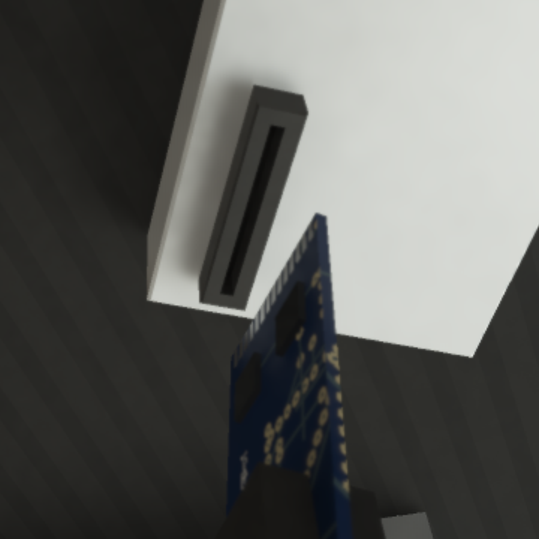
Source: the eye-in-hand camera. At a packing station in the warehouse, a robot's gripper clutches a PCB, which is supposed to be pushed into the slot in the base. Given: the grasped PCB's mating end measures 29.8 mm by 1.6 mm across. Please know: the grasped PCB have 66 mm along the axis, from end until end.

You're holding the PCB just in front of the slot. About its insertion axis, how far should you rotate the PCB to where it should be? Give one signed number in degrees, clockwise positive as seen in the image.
-8°

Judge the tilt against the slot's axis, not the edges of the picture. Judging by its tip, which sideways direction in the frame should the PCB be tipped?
Left

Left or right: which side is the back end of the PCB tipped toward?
Left

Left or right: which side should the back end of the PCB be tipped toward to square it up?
Right

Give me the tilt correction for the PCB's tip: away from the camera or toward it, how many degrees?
Away from the camera, 6°

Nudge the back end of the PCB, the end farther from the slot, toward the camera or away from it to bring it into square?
Toward the camera

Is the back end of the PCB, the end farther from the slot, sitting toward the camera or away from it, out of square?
Away from it

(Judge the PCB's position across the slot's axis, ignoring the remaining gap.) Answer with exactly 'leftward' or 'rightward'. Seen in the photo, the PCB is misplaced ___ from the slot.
rightward

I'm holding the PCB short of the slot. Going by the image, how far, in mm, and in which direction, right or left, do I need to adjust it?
1.9 mm, left

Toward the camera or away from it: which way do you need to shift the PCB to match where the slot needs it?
Toward
